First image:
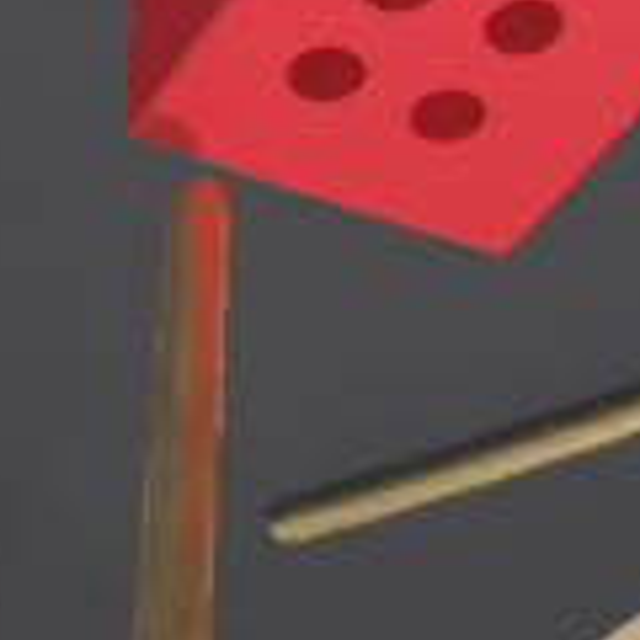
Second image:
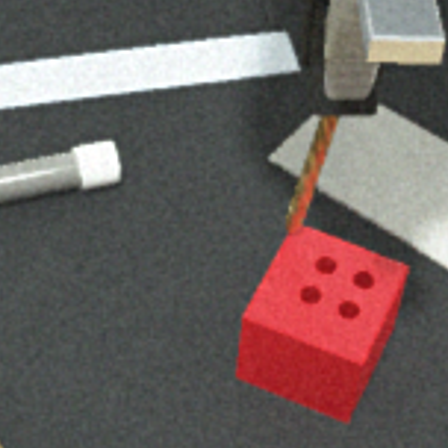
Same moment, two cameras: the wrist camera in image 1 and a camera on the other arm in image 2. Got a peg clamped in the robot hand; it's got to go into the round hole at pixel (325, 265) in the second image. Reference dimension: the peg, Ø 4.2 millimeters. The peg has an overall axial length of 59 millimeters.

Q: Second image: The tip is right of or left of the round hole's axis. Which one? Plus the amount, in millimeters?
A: left, 10 mm
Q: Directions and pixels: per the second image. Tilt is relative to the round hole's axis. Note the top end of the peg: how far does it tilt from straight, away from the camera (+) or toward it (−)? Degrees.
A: 4°
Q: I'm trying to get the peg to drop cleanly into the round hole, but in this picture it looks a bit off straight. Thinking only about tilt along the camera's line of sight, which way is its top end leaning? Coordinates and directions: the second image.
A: Away from the camera
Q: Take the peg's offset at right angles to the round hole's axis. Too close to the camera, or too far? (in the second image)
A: Too far.
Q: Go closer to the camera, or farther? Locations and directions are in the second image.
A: Closer.
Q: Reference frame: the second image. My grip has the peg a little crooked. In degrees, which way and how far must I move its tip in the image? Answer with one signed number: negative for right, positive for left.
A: -8°
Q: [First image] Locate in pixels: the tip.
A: (200, 192)
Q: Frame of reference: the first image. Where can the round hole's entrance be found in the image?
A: (326, 74)
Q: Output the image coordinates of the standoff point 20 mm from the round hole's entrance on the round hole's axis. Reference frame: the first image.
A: (342, 305)
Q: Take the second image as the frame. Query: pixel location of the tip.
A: (291, 228)
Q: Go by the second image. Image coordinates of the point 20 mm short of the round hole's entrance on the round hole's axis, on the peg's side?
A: (335, 212)
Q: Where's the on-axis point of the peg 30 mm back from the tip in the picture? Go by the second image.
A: (322, 140)
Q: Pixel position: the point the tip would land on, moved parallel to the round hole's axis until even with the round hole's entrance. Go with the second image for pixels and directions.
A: (289, 237)
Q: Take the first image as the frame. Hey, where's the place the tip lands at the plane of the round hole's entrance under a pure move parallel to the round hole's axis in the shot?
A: (199, 153)
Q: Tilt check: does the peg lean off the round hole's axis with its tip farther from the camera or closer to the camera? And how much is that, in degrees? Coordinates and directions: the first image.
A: farther, 9°
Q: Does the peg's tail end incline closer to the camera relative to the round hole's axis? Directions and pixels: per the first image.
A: yes
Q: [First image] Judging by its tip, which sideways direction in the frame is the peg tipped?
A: Right
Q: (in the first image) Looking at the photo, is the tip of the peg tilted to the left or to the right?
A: To the right.
